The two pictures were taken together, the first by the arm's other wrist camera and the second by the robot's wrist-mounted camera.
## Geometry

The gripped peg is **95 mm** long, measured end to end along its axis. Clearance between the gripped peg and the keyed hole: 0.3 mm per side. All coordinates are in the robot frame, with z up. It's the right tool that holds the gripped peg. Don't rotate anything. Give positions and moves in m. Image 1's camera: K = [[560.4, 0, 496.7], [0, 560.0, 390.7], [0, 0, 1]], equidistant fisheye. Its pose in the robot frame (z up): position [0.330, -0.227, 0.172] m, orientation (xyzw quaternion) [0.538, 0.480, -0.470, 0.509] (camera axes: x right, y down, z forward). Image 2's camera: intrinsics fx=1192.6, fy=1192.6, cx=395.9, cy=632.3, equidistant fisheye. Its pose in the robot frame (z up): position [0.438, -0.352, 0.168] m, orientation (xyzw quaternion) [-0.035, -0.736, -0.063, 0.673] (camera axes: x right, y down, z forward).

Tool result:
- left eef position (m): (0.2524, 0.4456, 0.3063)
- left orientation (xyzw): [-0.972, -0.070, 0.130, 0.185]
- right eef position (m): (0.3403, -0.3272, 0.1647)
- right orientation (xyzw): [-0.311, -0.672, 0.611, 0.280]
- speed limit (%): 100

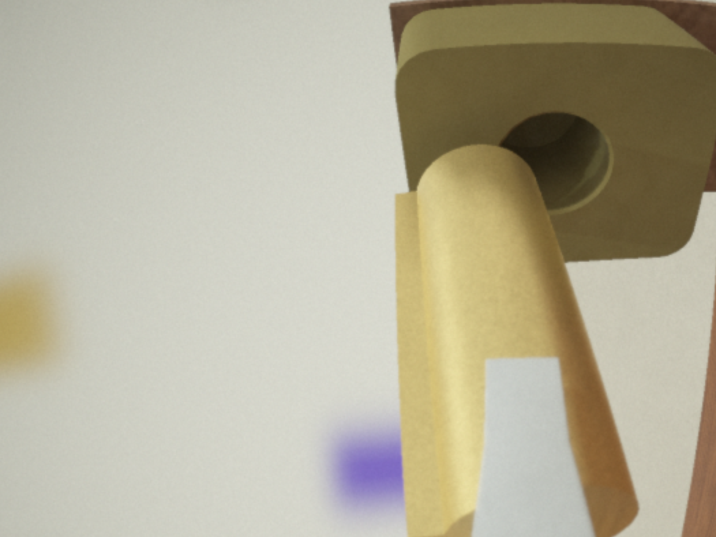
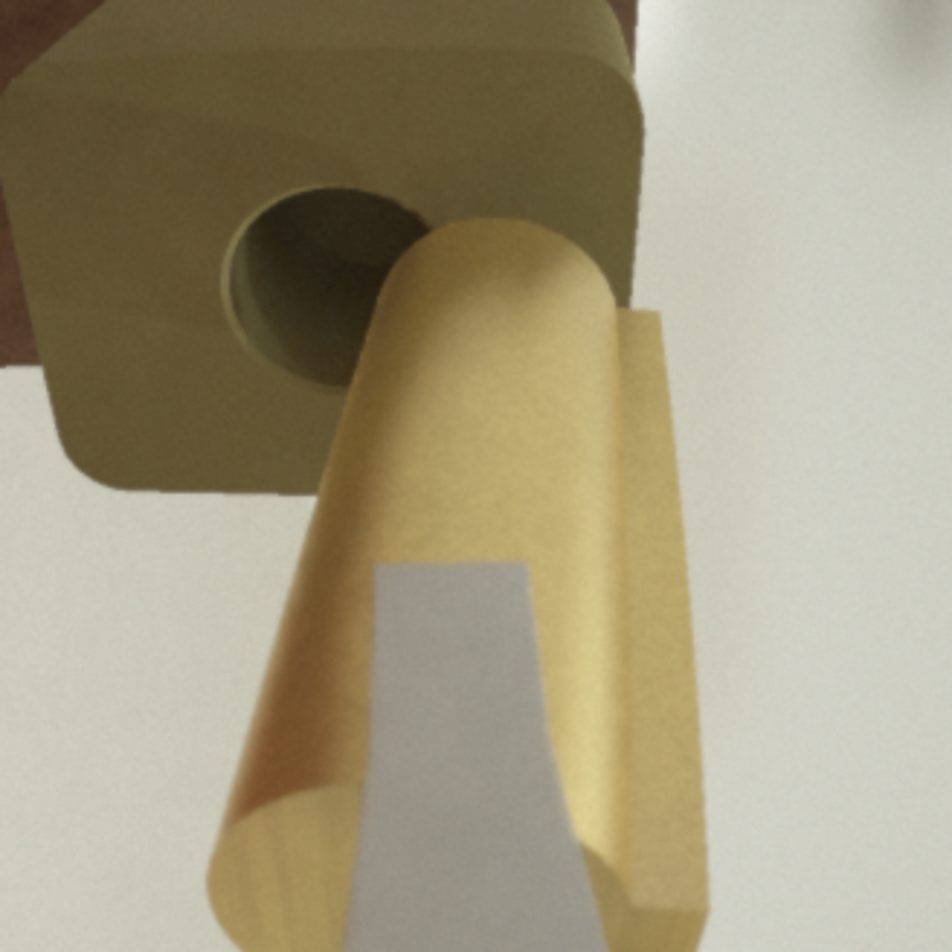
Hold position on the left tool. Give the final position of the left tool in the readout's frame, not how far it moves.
(0.2524, 0.4456, 0.3063)
